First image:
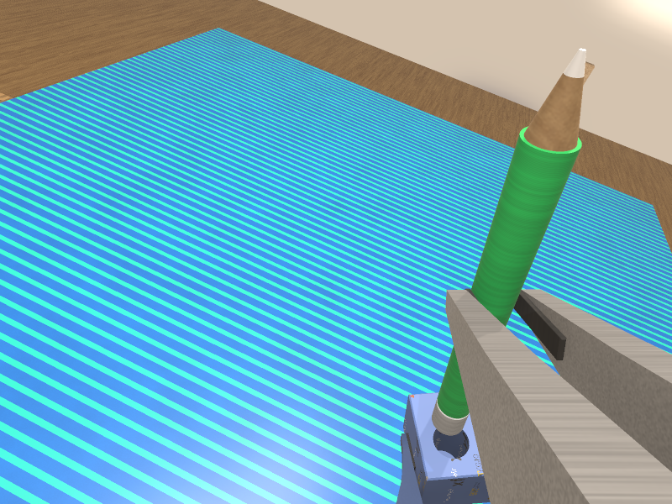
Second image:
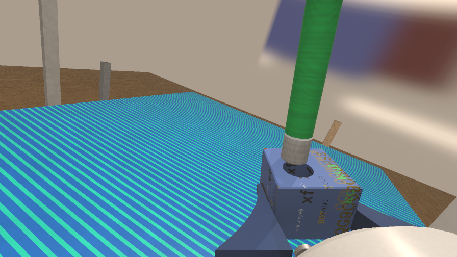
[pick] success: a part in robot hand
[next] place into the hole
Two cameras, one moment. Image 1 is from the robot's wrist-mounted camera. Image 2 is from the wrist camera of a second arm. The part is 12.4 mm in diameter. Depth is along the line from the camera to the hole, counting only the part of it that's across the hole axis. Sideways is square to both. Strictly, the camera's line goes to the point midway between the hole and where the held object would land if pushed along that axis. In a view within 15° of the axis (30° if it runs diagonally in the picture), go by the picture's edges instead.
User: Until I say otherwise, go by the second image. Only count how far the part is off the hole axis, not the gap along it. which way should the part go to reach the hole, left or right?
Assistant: right
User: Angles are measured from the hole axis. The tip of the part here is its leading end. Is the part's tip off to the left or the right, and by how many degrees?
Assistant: The left, 2°
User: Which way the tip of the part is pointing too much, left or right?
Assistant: It points too much to the left.
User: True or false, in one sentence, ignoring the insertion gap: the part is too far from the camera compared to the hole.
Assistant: True, it is too far from the camera.
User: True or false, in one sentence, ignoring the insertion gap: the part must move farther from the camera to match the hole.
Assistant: False, it must not move farther from the camera.
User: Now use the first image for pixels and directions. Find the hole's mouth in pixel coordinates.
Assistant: (451, 440)
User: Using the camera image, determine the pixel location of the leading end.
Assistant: (447, 421)
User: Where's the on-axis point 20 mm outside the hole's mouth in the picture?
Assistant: (459, 414)
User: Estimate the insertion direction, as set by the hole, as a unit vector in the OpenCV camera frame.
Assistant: [0.02, 0.74, 0.67]
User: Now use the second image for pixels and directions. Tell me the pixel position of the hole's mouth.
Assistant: (297, 168)
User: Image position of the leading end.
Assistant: (293, 159)
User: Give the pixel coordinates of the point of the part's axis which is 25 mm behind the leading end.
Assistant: (302, 110)
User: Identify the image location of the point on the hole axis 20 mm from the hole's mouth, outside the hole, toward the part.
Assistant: (304, 127)
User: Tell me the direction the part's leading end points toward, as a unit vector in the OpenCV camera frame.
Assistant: [-0.04, 0.93, 0.36]
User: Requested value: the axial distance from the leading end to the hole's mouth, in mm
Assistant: 0.3
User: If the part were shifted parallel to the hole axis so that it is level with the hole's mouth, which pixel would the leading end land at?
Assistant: (293, 160)
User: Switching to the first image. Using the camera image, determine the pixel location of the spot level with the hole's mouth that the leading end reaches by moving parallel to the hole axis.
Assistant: (447, 421)
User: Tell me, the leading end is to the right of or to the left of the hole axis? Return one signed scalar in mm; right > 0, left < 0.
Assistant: -3.4
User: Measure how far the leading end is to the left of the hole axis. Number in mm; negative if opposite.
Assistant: 3.4
